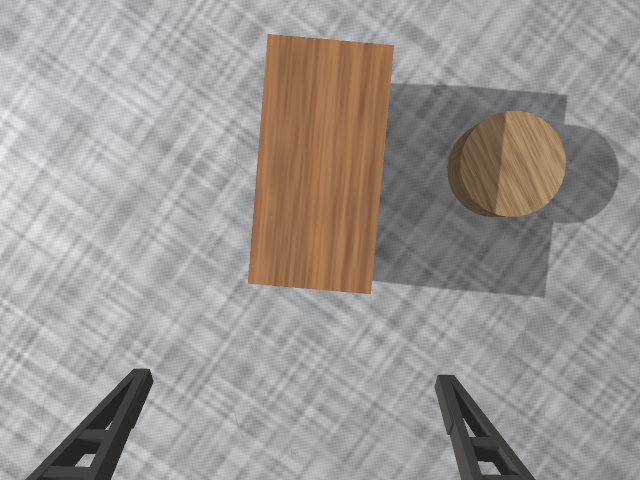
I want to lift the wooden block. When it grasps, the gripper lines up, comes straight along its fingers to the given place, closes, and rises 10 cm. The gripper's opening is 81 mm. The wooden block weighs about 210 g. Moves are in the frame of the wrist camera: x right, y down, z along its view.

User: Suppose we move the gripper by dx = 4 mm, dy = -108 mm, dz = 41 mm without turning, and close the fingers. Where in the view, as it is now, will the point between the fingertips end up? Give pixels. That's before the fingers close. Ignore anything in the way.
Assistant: (311, 60)

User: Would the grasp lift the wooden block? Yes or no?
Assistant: No
